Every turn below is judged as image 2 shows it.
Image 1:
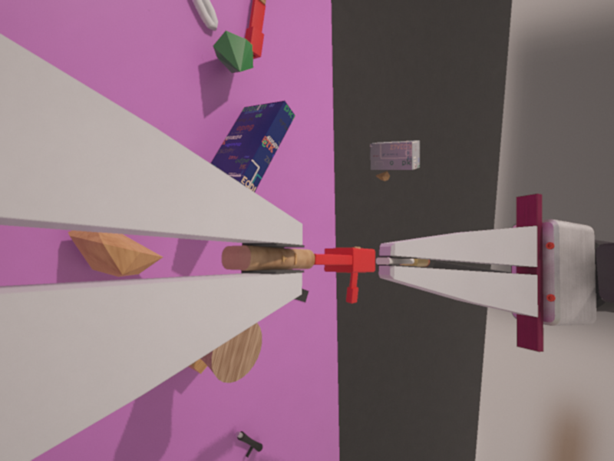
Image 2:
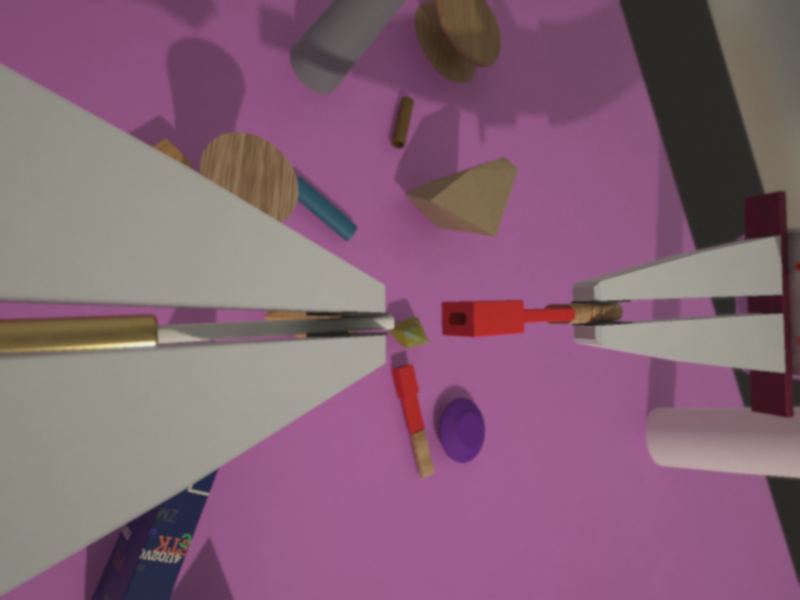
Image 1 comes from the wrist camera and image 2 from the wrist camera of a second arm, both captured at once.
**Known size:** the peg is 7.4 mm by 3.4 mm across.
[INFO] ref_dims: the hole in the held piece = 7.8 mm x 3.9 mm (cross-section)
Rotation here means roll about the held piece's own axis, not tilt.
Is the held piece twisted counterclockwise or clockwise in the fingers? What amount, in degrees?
0°
